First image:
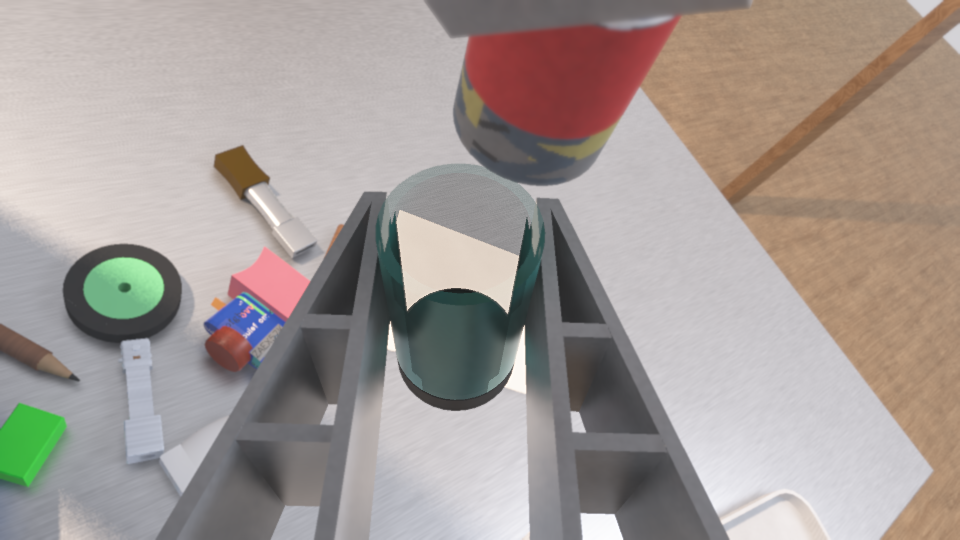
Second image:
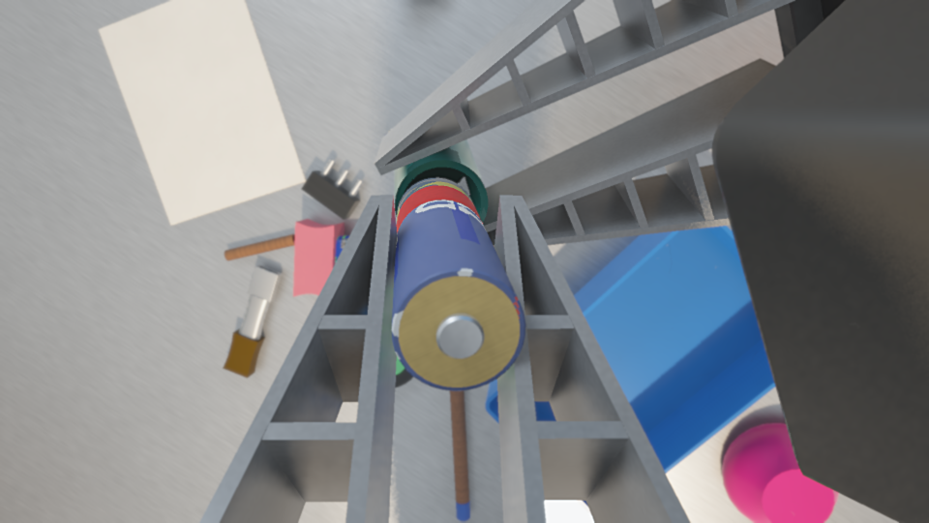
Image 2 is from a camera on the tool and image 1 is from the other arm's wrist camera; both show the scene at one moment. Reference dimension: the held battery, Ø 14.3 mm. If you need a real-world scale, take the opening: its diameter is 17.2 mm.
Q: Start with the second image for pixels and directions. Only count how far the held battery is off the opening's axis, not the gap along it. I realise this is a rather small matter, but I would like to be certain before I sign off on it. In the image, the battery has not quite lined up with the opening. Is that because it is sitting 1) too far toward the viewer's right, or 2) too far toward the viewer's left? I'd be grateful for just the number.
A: 2
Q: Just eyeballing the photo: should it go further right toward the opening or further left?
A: It should go further right.
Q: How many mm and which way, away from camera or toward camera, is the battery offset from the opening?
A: 5.8 mm toward the camera.
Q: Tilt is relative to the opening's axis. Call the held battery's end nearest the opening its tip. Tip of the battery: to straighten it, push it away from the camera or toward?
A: Toward
